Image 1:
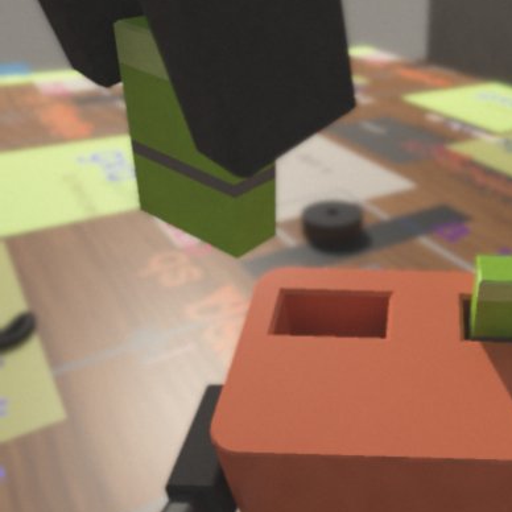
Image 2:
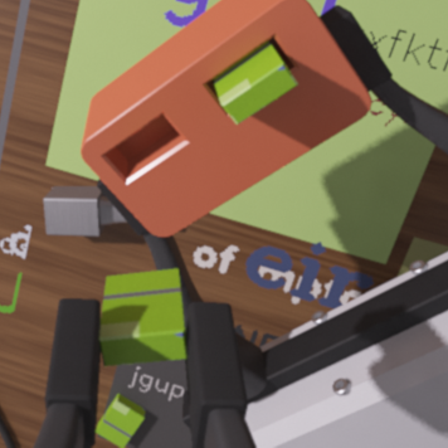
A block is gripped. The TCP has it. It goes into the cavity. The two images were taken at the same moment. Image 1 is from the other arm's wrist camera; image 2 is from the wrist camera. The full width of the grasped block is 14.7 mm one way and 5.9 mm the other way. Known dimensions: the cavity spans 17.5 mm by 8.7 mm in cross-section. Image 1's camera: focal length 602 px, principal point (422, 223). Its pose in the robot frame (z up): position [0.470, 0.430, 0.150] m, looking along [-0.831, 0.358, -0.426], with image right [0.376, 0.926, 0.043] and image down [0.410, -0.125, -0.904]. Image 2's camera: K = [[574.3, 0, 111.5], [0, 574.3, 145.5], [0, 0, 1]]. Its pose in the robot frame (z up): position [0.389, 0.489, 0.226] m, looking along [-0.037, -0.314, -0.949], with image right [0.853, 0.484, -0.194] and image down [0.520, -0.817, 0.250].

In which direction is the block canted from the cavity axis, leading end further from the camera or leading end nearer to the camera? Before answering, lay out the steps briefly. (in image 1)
Leading end at (208, 225)
10 mm back along its center line: (201, 143)
If it were straight, that would be at (187, 150)
The difference has a component of 5.6 px further from the camera
At about 5.2 px/mm, that's 5.6 / 5.2 = 1.1 mm
Its rear end leans asin(1.1 / 10) = 6° that way, so its leading end points nearer to the camera
Answer: Nearer
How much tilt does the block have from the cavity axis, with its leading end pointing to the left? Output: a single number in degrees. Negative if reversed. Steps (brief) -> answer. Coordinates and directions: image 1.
Leading end at (208, 225)
10 mm back along its center line: (201, 143)
If it were straight, that would be at (187, 150)
The difference has a component of 14.5 px to the right
At about 10.35 px/mm, that's 14.5 / 10.35 = 1.4 mm
Its rear end leans asin(1.4 / 10) = 8° that way, so its leading end points to the left
Answer: 8
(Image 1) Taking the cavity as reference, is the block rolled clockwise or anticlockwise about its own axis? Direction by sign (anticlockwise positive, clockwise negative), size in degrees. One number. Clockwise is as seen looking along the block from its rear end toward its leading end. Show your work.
Across its leading end, its midline runs from (187, 236) to (227, 215)
Matched to the cavity, that would run from (199, 240) to (216, 212)
So it's rolled about 30° clockwise
Answer: -30
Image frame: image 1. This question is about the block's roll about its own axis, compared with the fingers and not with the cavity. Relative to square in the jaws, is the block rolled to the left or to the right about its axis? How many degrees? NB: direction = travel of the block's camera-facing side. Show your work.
Across its leading end, its midline runs from (187, 236) to (227, 215)
Square in the fingers, that would run from (184, 234) to (230, 216)
So it's rolled about 10° to the right
Answer: Right, 10°
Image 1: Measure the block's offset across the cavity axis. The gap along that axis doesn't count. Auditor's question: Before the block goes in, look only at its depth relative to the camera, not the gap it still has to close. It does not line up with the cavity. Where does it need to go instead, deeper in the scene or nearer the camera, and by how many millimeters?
Deeper in the scene, 8.9 mm
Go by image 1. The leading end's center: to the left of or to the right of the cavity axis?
Left
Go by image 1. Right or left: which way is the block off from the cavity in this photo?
It's off to the left.
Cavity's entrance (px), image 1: (332, 312)
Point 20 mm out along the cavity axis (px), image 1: (321, 215)
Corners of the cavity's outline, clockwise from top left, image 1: (283, 291), (389, 294), (386, 336), (272, 332)
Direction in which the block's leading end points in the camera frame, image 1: [-0.12, 0.84, 0.52]
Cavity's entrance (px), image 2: (144, 149)
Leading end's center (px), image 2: (144, 284)
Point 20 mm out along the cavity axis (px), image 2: (144, 194)
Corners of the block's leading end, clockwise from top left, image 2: (106, 275), (178, 267), (181, 292), (111, 300)
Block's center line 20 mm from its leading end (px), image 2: (143, 344)
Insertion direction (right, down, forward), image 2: [0.05, -0.46, 0.89]
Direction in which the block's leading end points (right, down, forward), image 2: [0.06, -0.29, 0.95]
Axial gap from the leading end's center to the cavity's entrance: 28.7 mm
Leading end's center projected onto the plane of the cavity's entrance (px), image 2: (143, 207)
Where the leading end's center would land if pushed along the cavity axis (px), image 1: (250, 378)
